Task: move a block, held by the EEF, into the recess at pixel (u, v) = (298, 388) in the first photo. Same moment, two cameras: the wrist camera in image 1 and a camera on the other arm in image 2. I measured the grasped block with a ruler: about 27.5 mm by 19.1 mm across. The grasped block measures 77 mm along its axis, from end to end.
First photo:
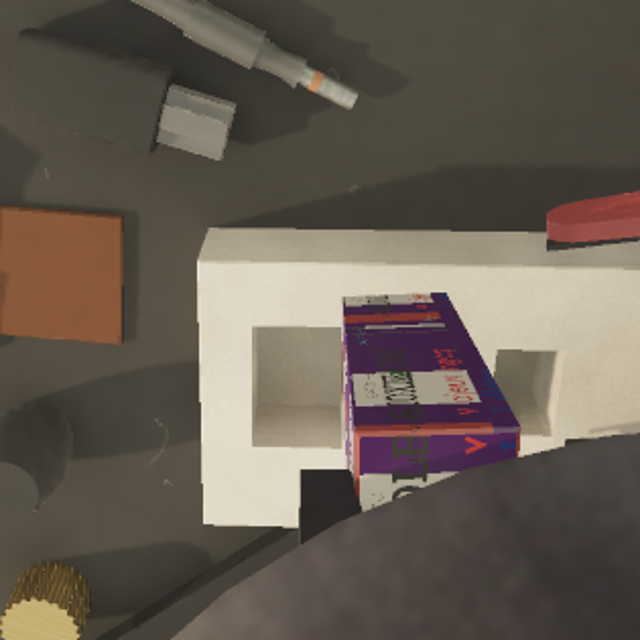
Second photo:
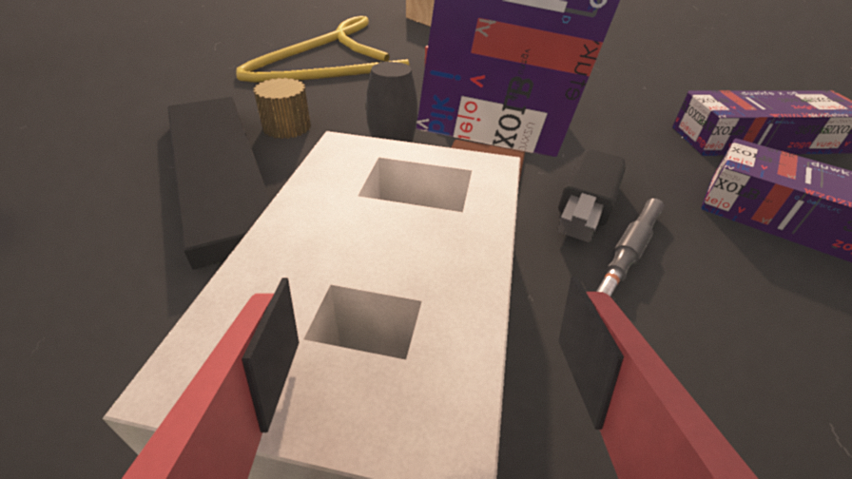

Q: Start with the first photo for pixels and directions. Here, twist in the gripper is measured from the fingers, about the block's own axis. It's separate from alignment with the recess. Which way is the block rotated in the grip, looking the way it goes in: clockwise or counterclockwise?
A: counterclockwise
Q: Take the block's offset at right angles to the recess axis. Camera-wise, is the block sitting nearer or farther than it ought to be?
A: nearer
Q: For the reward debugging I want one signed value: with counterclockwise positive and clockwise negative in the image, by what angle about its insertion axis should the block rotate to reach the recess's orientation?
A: -3°
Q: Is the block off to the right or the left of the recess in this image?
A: The right
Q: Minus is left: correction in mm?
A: -19.9 mm
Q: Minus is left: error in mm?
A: 19.9 mm
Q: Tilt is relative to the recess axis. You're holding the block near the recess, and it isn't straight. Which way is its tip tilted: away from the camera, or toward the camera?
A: away
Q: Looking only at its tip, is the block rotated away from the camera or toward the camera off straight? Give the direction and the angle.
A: Away from the camera, 6°
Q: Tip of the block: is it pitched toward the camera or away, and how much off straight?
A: Away, 6°
